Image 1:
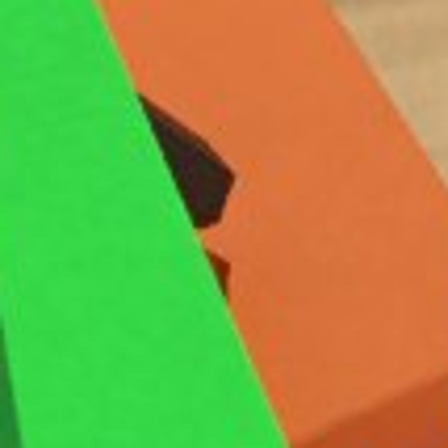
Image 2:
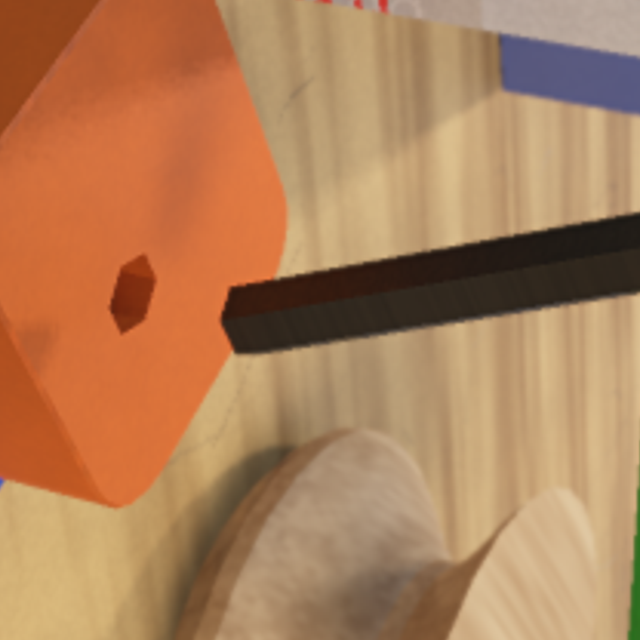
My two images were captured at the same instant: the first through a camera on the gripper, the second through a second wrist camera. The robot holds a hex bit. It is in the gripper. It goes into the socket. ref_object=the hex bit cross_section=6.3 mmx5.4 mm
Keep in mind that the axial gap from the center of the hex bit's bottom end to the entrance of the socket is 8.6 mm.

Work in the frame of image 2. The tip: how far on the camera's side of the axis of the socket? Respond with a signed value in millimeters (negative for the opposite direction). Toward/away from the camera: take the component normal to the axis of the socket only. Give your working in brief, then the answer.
Image 2: tip at [242, 321], socket at [133, 293]
Image 1: tip at [192, 191], socket at [181, 285]
Let g be the gap along the axis, d the offset away from image 2's camera, and s the offset downward in image 2
s ≈ 0.2 mm
In image 2 it looks 8.8 mm out along the axis: 0.86 g + 0.51 d = 8.8
In image 1 it looks 2.0 mm across the axis (right is positive): 0.68 d + 0.74 s = 2.0
Solving: g = 8.6 mm, d = 2.7 mm
So: -2.7
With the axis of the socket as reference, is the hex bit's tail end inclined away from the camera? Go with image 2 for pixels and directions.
No
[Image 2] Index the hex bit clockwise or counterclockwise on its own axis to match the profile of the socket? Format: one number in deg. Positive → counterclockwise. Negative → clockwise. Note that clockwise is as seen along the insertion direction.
20
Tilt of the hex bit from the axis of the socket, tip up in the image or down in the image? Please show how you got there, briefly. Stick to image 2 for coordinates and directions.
Tip at [242, 321]
30 mm back along its center line: [554, 267]
If it were straight, that would be at [591, 401]
The difference has a component of 119.4 px up in the image
At about 13.61 px/mm, that's 119.4 / 13.61 = 8.8 mm
Its tail end leans asin(8.8 / 30) = 17° that way, so its tip points down in the image
So: Down
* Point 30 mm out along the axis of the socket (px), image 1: [126, 58]
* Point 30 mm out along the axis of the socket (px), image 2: [475, 371]
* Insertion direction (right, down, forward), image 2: [-0.93, -0.17, 0.33]
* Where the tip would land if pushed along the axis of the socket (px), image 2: [149, 300]
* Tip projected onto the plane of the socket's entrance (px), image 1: [206, 251]
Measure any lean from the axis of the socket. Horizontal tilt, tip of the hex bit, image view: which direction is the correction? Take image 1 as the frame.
Left
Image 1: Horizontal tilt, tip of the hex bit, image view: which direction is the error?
Right
